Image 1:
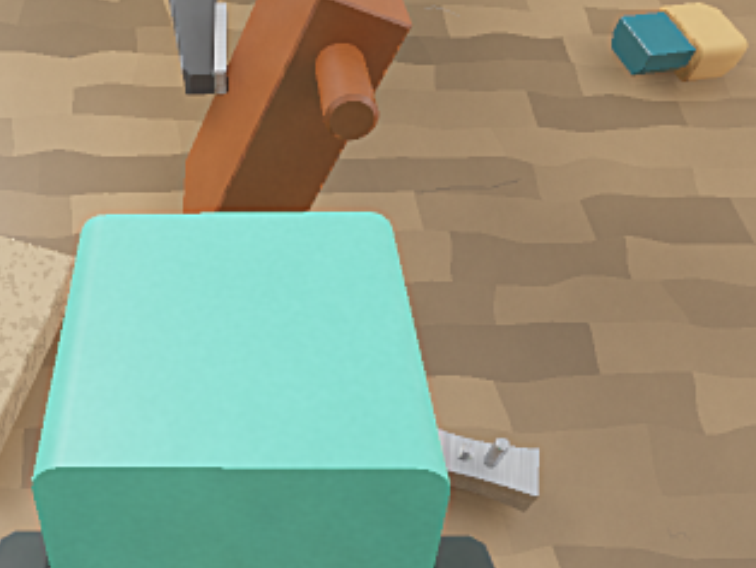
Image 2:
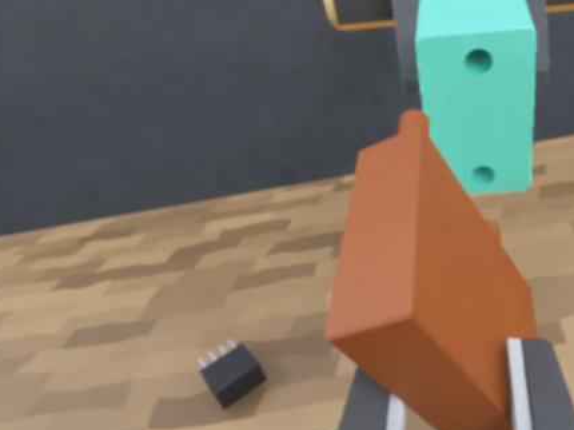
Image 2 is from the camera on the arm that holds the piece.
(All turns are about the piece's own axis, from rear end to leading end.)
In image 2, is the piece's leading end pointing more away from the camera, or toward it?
away
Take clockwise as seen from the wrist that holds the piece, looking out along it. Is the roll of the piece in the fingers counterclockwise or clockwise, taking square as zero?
counterclockwise
